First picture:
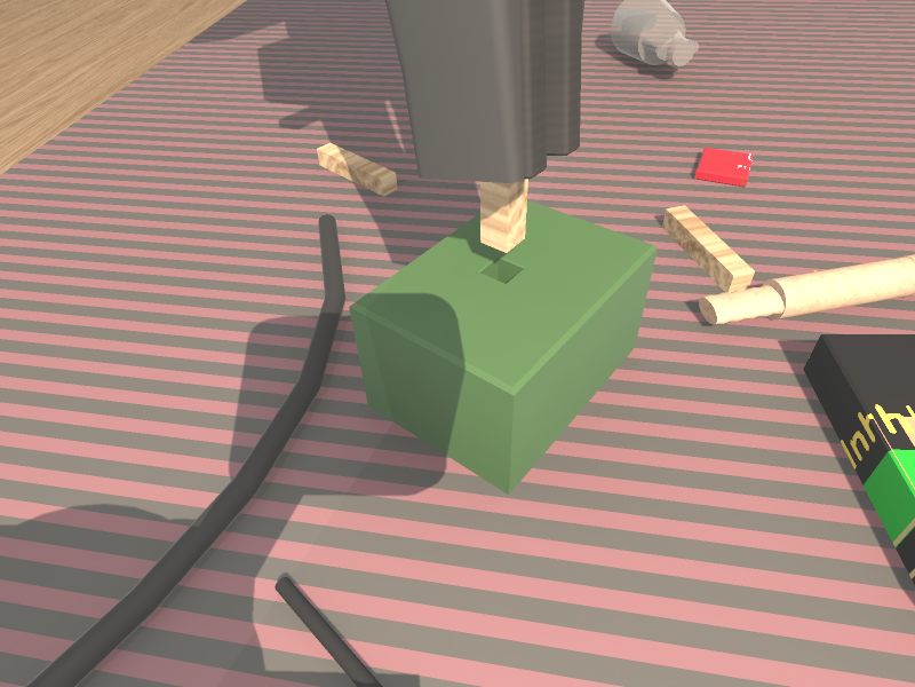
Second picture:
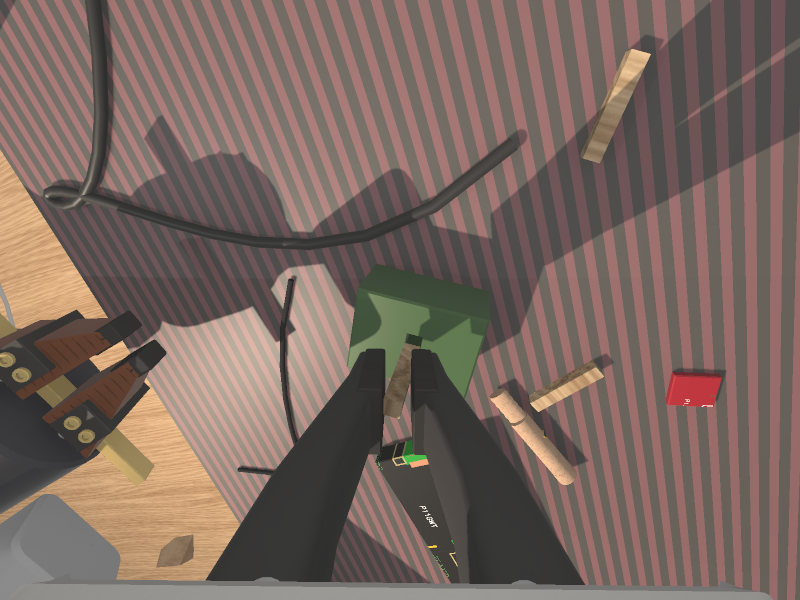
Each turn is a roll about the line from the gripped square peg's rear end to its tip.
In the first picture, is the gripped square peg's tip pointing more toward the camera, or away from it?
Away

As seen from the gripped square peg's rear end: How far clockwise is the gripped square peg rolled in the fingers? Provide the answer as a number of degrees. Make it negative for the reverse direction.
9

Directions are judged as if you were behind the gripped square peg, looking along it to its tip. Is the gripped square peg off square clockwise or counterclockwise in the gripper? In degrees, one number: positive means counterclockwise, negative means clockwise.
-9

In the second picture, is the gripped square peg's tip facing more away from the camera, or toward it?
Away
